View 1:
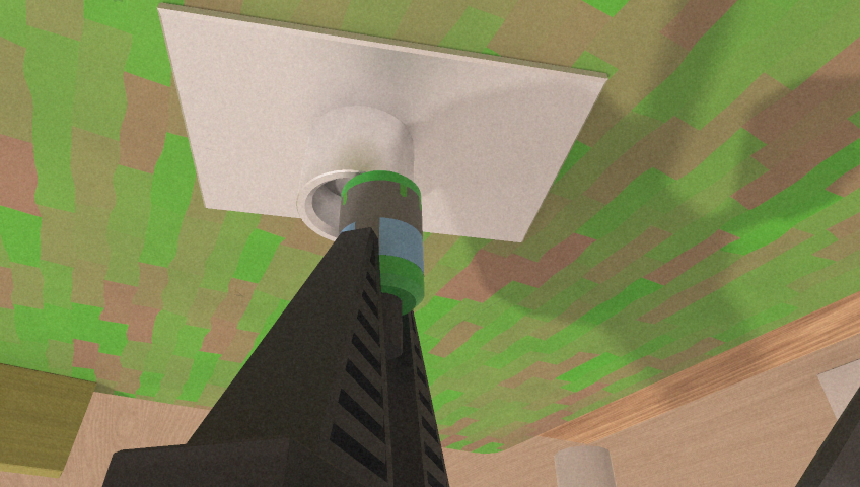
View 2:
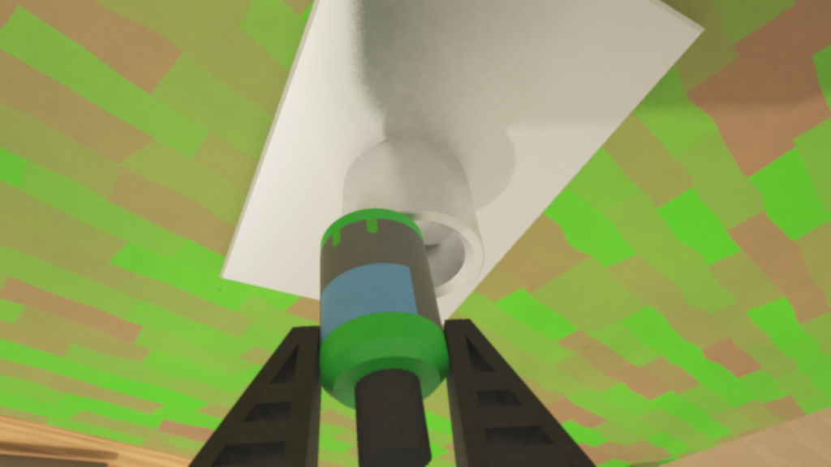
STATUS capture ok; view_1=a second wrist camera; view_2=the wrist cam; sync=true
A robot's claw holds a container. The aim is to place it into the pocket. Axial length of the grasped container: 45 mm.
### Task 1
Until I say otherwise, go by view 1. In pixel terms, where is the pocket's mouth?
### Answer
(354, 211)
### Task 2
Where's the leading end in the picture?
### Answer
(381, 191)
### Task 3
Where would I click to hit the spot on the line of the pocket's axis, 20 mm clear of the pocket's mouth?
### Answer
(348, 270)
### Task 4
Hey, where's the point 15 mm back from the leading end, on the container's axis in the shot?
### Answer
(380, 238)
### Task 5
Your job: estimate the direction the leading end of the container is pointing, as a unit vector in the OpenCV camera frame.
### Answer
[-0.04, -0.83, 0.55]
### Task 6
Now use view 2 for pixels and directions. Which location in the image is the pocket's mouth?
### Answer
(412, 265)
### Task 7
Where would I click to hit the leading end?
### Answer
(371, 240)
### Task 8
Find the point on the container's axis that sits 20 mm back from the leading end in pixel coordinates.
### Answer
(380, 318)
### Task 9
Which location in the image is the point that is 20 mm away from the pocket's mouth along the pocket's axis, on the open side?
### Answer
(420, 340)
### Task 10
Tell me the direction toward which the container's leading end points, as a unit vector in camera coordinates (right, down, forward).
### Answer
[-0.14, -0.69, 0.71]
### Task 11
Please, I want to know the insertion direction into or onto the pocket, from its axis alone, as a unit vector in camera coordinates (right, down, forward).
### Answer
[-0.07, -0.70, 0.71]
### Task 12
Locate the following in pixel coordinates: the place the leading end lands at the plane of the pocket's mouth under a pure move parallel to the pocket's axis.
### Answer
(371, 231)
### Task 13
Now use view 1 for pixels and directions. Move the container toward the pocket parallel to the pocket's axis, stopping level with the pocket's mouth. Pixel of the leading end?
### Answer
(382, 183)
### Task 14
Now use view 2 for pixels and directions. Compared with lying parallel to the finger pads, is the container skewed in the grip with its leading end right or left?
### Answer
left
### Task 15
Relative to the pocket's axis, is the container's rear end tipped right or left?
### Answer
right
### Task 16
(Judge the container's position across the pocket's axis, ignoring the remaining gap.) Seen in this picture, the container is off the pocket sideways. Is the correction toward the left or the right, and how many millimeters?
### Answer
Toward the right, 8.6 mm
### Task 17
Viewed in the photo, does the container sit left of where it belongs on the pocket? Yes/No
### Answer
Yes
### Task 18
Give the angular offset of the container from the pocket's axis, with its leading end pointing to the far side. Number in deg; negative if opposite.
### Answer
1
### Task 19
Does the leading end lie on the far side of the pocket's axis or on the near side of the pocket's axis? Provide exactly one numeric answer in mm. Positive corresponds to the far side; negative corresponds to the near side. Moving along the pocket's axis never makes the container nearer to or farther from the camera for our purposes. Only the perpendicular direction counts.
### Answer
-11.7
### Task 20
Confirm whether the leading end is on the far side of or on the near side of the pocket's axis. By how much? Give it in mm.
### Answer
11.7 mm to the near side
